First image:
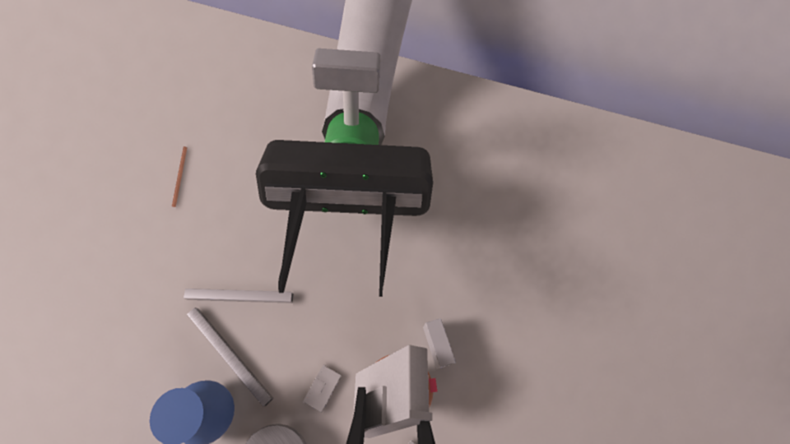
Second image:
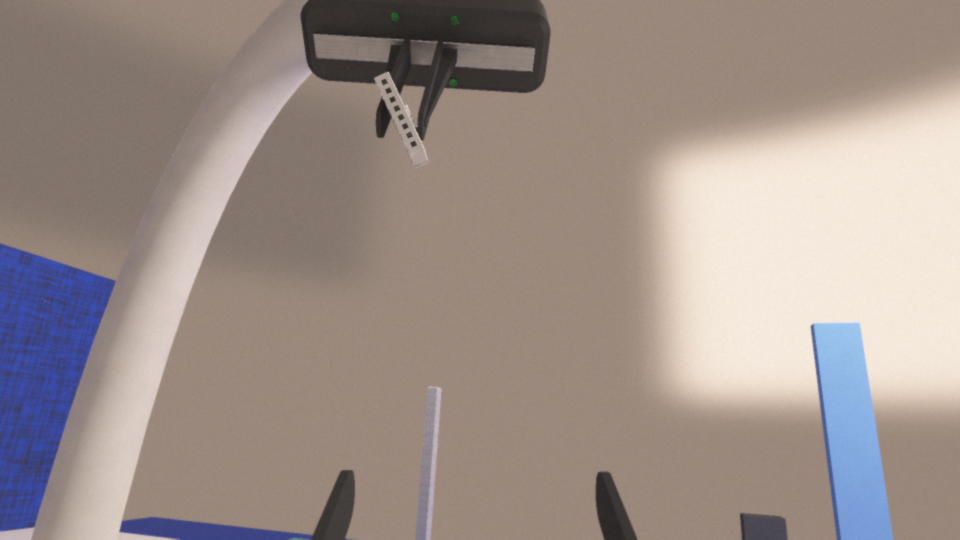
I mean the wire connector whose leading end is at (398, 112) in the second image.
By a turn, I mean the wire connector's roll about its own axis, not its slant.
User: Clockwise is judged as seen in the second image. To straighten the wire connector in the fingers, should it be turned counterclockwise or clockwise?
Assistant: clockwise
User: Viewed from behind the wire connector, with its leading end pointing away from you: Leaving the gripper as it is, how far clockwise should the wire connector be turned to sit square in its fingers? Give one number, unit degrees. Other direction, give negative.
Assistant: -28
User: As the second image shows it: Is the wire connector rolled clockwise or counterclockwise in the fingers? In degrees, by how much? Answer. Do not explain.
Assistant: counterclockwise, 28°
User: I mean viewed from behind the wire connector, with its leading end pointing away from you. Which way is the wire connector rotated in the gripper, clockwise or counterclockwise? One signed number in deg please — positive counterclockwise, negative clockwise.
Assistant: -28
